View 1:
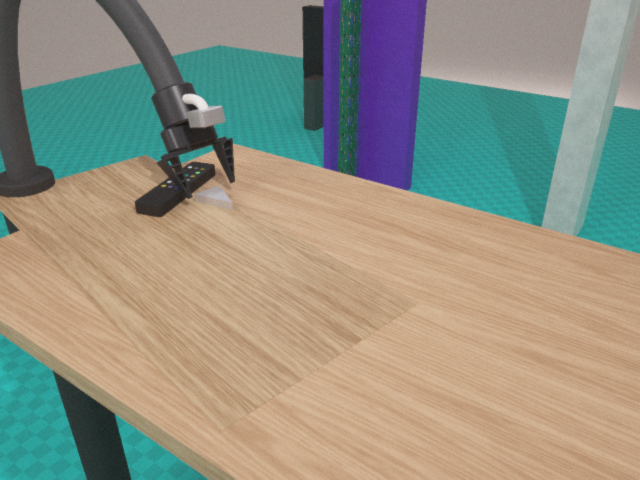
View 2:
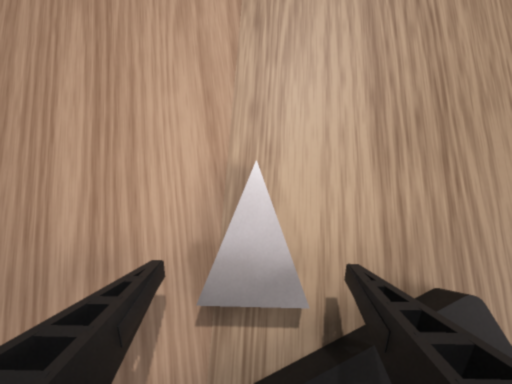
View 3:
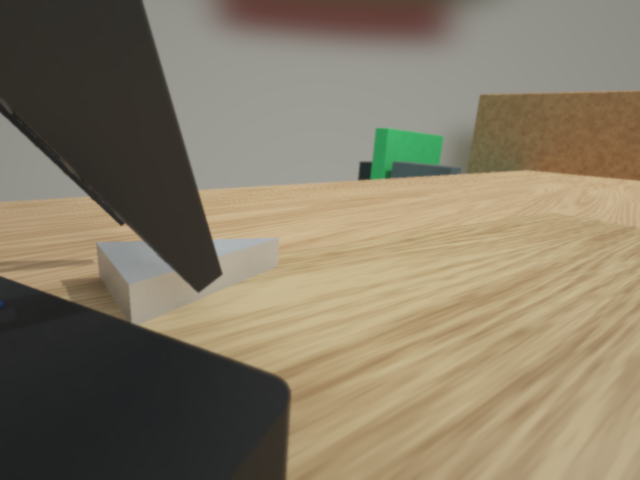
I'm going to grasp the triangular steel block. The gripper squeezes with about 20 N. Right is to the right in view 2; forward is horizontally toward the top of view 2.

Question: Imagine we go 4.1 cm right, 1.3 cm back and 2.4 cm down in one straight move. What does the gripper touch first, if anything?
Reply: The triangular steel block
